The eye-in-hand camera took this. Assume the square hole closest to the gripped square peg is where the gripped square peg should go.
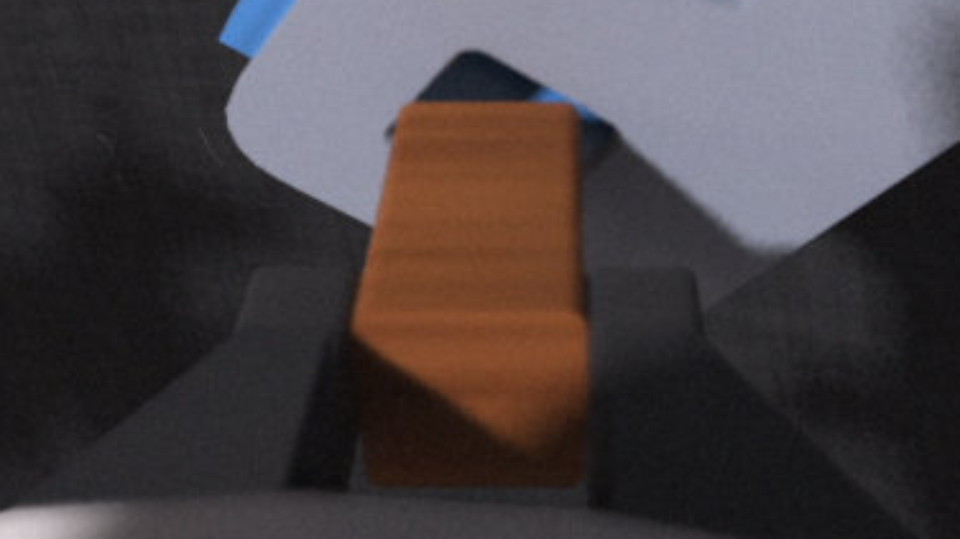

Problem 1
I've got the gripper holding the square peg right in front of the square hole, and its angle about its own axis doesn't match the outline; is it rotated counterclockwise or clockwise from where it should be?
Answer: It's rotated 34° counterclockwise from where it should be.

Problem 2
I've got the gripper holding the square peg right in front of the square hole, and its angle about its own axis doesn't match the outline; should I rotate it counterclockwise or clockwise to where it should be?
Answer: Rotate it 34° clockwise.

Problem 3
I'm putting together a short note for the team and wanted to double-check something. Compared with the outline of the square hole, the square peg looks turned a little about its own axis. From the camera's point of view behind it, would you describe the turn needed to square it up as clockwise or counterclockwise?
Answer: Clockwise

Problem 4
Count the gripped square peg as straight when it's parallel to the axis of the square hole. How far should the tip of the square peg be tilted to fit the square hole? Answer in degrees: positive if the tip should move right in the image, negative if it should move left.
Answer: +5°

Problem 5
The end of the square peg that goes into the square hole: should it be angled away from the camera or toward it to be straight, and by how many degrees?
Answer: Toward the camera, 20°

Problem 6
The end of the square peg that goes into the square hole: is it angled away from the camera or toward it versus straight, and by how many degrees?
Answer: Away from the camera, 20°
